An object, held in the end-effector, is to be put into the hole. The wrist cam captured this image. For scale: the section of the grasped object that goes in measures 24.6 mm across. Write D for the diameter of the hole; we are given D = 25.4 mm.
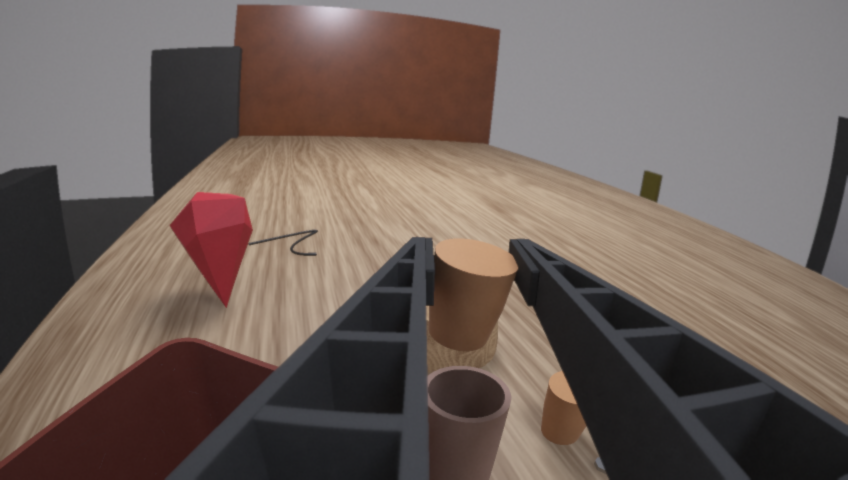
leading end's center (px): (458, 332)
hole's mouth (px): (466, 392)
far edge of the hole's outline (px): (469, 370)
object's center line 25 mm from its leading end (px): (474, 266)
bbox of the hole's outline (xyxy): [428, 369, 504, 418]
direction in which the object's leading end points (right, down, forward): [-0.17, 0.91, 0.38]
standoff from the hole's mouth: 14.7 mm
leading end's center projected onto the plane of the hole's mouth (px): (453, 367)
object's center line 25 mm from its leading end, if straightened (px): (467, 264)
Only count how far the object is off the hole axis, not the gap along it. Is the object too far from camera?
Yes
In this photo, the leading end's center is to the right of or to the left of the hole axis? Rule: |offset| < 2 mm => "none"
left
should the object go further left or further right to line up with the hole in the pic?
further right
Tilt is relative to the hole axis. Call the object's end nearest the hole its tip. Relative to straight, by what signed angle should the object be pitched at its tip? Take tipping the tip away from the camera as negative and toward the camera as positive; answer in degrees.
+2°
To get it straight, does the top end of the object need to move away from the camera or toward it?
Away
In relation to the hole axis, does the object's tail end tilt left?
no
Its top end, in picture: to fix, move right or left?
left
